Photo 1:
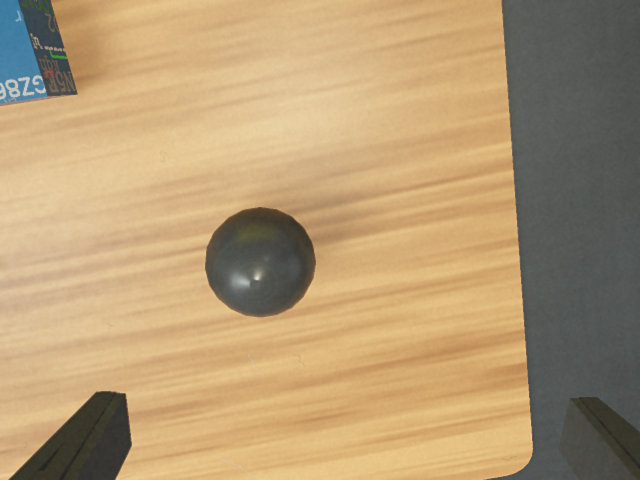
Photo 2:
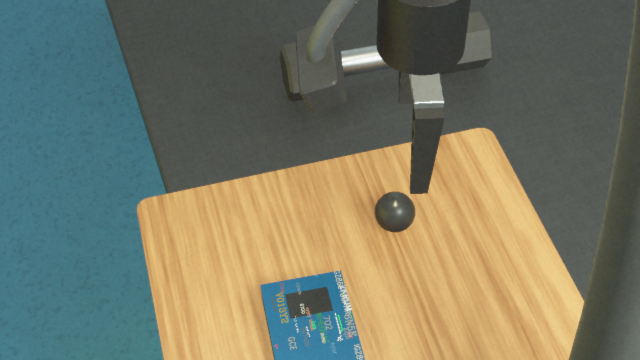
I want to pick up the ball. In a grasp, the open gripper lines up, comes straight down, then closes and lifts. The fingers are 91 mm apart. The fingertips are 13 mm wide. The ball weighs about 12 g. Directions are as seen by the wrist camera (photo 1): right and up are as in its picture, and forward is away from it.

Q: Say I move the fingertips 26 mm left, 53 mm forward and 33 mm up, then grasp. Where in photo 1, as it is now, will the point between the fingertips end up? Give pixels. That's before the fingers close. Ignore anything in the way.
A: (257, 256)

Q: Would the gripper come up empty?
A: No

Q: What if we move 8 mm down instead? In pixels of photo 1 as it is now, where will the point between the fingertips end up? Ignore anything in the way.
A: (349, 460)

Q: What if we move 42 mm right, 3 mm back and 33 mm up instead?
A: (557, 264)
